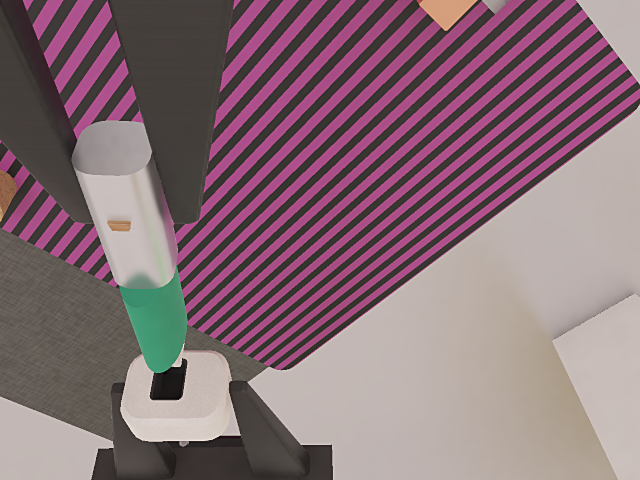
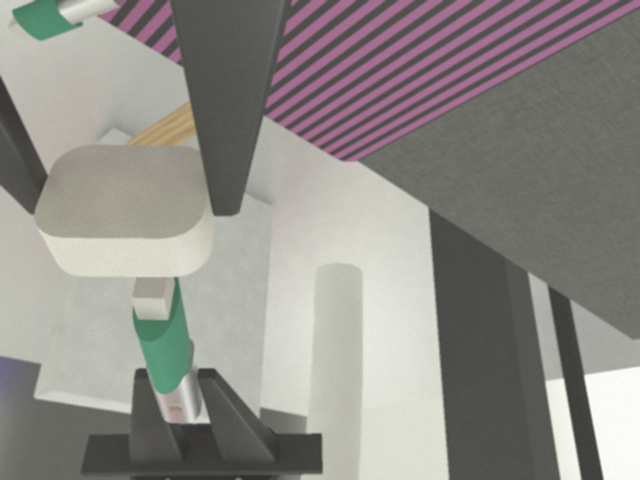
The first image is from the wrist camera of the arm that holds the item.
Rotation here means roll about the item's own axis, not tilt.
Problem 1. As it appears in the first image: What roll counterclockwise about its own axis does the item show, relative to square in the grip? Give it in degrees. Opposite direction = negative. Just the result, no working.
0
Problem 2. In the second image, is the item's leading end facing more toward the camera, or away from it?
toward
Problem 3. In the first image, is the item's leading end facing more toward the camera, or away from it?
away
